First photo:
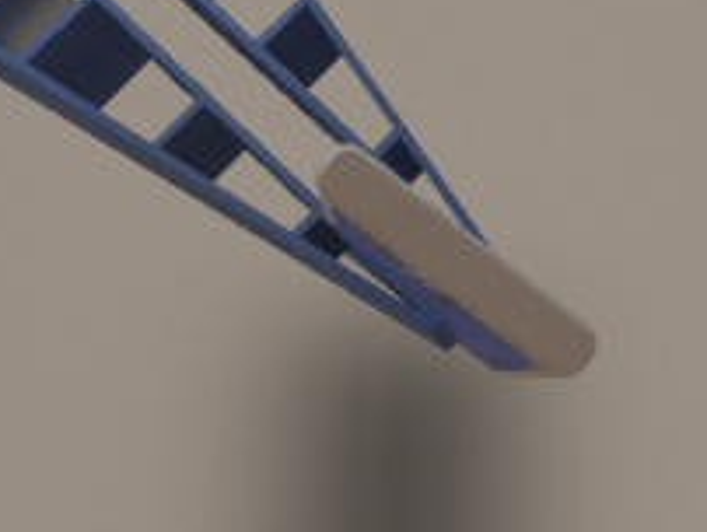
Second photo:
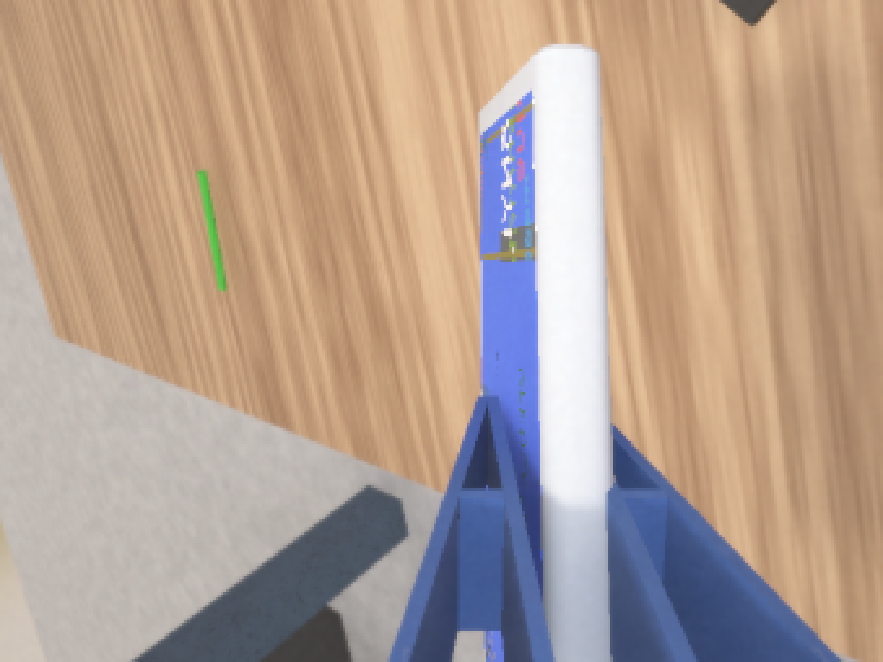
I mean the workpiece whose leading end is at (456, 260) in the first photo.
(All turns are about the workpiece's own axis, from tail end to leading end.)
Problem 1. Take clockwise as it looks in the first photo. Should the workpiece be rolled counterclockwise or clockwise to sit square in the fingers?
clockwise

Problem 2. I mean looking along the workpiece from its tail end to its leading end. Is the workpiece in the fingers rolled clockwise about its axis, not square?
yes

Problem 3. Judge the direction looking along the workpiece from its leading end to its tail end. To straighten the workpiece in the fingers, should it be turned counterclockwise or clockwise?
clockwise

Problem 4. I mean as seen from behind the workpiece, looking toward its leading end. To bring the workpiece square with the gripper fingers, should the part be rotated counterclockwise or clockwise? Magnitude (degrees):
counterclockwise, 6.7°
